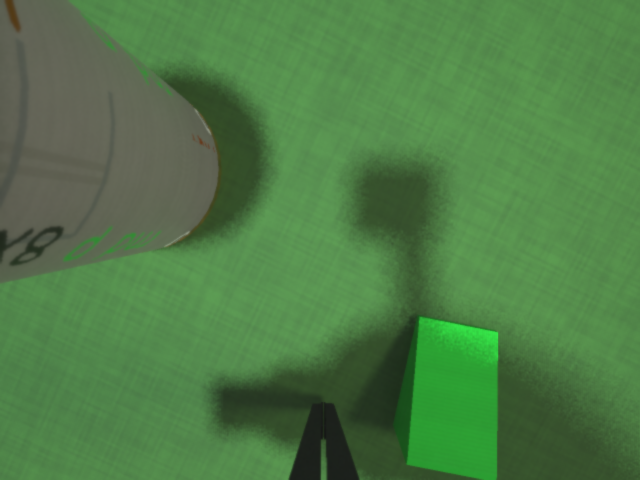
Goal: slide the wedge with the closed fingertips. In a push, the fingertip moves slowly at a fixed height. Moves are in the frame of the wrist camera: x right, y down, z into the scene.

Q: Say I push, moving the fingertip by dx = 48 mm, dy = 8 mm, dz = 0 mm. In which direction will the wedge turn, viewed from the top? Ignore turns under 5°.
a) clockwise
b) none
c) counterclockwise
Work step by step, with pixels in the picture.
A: The push goes from [323, 408] to [442, 428].
In the picture, it goes mostly right.
The center of mass is at [446, 402]. Projected to the push's height, it's at [443, 397].
The push's line passes below the center of mass.
Pushing right, below the center of mass, turns it counterclockwise.
Answer: c
